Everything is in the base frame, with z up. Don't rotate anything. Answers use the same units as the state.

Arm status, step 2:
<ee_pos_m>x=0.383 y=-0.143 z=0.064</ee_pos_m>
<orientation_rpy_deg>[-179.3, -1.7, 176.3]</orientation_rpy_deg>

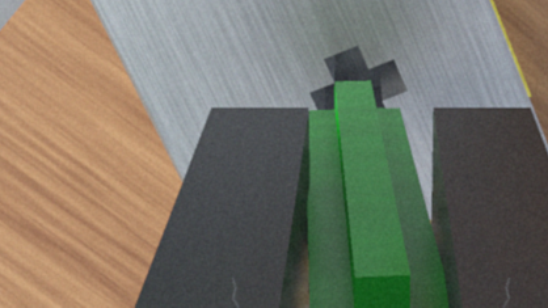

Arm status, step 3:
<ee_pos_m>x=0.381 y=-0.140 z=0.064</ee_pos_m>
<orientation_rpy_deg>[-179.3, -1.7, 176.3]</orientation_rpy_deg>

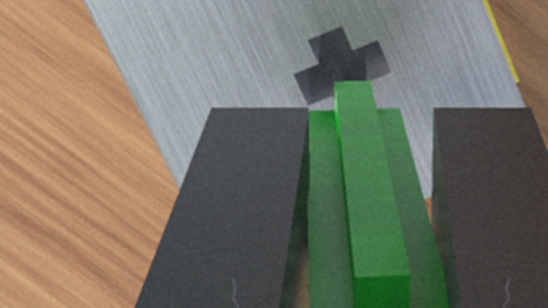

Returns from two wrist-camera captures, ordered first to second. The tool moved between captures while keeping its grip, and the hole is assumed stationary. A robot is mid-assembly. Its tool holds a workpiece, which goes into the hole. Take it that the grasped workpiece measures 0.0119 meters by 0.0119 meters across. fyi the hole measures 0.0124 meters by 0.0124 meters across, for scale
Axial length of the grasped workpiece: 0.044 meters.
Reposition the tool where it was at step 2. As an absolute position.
x=0.383 y=-0.143 z=0.064
